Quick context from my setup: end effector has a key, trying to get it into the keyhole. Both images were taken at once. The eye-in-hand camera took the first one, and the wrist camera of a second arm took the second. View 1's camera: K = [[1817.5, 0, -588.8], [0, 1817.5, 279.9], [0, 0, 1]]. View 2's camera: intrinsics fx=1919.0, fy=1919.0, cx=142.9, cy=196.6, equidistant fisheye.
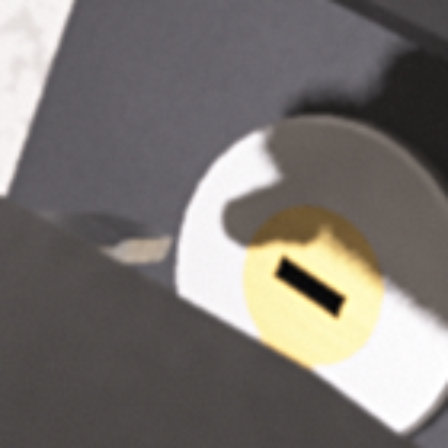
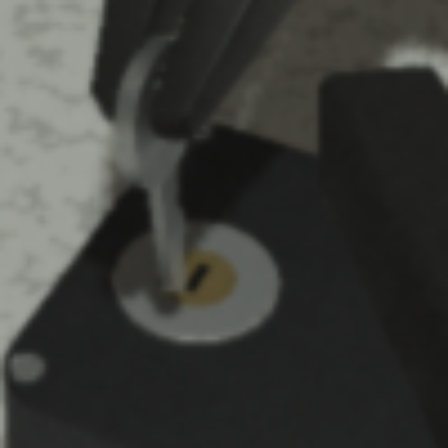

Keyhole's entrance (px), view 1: (310, 286)
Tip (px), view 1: (159, 243)
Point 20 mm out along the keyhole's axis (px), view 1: (110, 316)
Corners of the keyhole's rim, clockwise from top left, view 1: (282, 252), (349, 296), (338, 320), (272, 276)
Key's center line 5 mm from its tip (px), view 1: (115, 242)
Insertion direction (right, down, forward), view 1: [0.90, -0.10, 0.41]
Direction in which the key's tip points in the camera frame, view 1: [0.86, 0.00, 0.51]
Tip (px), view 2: (177, 288)
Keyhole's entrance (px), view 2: (196, 277)
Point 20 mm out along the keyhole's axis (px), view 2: (201, 183)
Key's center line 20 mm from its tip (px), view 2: (164, 182)
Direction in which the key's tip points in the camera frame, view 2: [0.10, 0.78, 0.62]
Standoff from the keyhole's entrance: 6.4 mm
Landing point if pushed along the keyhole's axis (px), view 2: (175, 317)
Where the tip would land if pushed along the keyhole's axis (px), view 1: (218, 235)
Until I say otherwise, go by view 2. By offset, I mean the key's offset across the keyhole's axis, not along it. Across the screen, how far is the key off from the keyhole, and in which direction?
2.9 mm to the left
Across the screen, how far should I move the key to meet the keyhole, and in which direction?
2.9 mm to the right
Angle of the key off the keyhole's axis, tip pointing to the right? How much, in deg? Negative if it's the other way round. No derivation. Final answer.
7
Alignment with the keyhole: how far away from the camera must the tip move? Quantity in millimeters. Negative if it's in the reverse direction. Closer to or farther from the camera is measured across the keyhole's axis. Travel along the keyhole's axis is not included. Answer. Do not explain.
8.4
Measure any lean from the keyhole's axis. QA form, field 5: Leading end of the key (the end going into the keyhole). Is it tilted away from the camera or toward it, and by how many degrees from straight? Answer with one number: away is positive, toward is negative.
-5°
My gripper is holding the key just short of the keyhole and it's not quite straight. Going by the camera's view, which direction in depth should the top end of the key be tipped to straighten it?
Toward the camera
